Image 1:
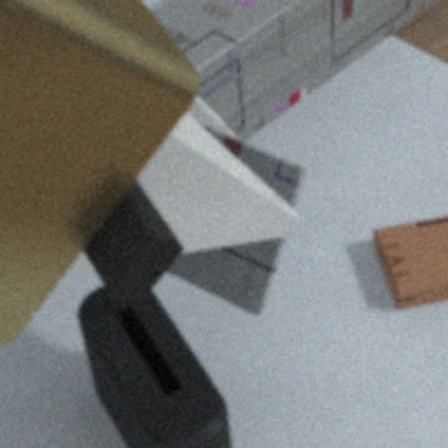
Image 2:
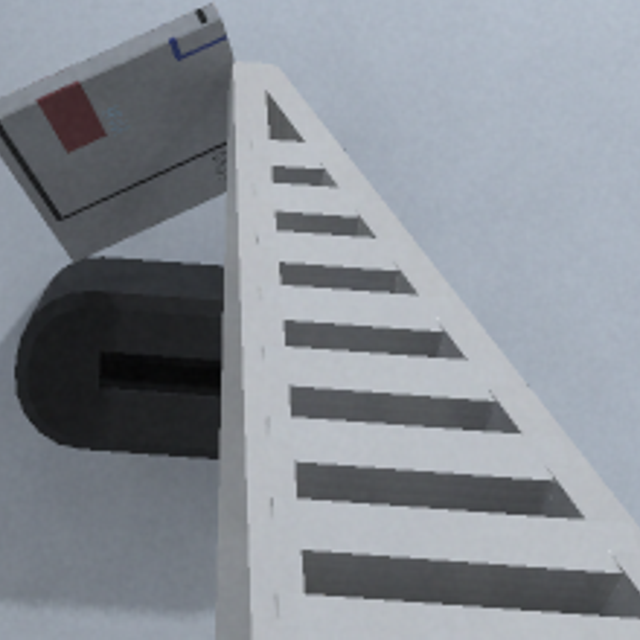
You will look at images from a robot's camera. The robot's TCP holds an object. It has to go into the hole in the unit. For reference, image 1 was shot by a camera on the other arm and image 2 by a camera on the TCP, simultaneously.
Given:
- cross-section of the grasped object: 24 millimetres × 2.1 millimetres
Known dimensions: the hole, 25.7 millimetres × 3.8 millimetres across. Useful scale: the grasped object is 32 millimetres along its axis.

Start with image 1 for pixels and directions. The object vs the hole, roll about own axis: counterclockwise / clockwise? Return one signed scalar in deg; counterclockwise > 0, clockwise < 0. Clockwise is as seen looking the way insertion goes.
29

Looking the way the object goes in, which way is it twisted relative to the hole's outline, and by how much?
Counterclockwise, 29°

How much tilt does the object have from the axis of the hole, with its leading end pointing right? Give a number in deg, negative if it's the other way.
-23

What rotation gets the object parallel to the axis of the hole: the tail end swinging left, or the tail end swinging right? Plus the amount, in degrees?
23° left

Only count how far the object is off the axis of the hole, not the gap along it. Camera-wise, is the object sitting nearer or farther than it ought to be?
farther

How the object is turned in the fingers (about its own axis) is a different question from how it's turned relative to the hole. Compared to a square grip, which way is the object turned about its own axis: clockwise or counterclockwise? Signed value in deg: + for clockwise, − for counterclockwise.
-25

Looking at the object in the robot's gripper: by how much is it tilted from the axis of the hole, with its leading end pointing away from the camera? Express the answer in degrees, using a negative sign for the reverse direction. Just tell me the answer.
-25
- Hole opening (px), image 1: (147, 349)
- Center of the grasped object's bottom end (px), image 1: (212, 293)
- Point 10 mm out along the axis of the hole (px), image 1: (141, 316)
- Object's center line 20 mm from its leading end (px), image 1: (238, 203)
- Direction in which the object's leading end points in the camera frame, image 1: [-0.29, 0.85, 0.43]
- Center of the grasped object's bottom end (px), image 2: (169, 210)
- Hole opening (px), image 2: (214, 379)
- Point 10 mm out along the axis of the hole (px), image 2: (219, 404)
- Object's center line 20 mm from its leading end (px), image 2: (128, 125)
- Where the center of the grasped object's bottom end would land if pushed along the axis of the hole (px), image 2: (169, 209)
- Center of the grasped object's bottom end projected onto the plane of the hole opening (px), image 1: (213, 296)
